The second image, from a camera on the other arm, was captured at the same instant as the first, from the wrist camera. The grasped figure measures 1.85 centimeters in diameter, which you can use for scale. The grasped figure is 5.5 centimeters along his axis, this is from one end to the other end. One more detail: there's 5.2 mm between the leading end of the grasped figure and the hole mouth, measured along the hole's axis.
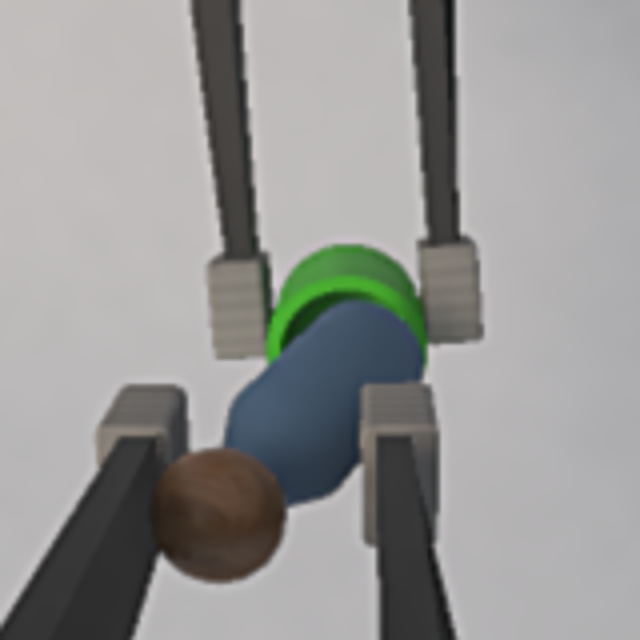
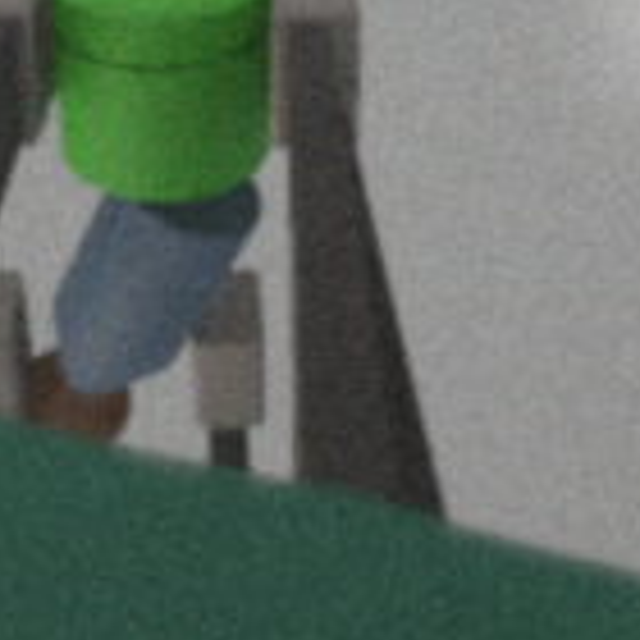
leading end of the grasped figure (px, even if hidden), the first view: [368, 356]
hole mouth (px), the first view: [346, 354]
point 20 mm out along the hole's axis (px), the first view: [344, 399]
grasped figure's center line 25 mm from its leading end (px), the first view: [296, 432]
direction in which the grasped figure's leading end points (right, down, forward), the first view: [0.39, -0.33, 0.86]
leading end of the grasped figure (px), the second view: [194, 181]
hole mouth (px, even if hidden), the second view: [165, 140]
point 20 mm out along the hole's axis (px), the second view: [170, 268]
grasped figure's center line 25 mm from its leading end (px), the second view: [125, 308]
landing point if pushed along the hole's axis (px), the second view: [193, 146]
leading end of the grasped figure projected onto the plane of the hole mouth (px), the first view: [367, 345]
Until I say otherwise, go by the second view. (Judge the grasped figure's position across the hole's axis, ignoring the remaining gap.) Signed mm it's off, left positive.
-3 mm
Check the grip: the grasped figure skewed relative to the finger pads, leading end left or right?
right
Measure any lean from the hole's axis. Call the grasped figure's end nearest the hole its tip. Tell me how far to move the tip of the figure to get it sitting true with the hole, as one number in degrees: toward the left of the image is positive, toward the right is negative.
22°
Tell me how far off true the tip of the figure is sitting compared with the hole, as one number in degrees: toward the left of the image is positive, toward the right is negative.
-22°
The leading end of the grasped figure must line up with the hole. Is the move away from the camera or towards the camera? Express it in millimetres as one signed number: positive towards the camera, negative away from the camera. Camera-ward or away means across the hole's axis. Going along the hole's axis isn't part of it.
-1
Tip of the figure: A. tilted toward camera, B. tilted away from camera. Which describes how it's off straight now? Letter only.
A
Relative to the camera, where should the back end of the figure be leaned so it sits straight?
Toward the camera
